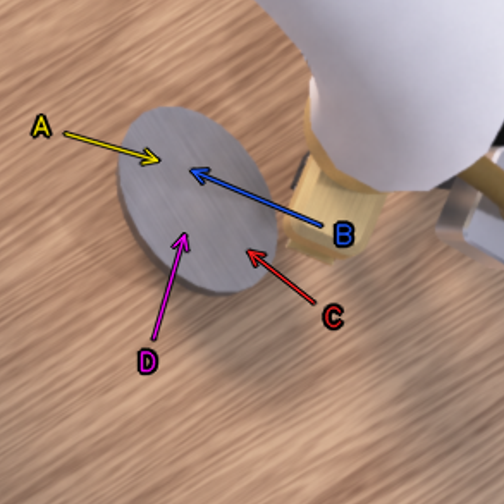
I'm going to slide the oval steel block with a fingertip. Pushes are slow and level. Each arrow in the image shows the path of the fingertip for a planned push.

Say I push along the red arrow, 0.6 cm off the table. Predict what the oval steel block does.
It slides along with almost no turn.
